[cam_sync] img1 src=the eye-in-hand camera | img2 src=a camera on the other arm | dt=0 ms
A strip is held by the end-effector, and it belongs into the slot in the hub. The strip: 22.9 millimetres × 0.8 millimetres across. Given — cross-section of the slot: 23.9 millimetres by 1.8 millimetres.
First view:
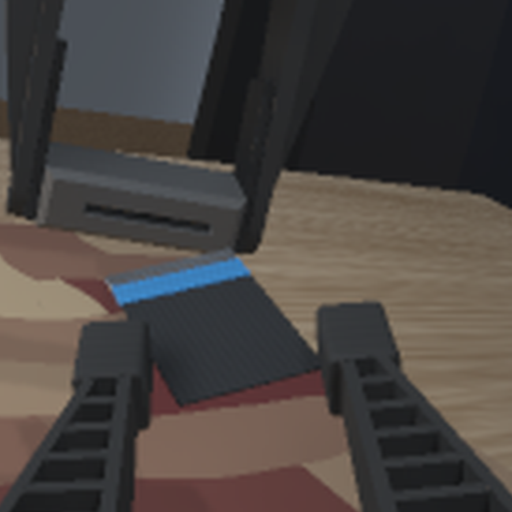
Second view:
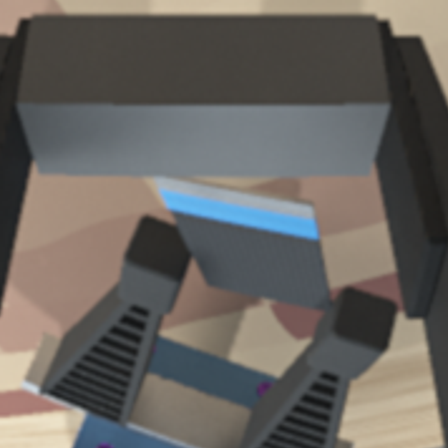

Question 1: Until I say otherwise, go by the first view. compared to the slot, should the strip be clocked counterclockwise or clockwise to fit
clockwise
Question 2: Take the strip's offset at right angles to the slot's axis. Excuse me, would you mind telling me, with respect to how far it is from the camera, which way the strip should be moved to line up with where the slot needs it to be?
Nearer the camera
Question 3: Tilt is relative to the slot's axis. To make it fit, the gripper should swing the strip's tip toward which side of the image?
Right
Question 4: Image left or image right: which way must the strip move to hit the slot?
Image left
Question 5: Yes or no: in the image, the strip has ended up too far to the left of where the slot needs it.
No
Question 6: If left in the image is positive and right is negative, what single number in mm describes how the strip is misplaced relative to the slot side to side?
-1.2 mm
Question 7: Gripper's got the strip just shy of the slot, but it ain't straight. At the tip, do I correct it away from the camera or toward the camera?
Away
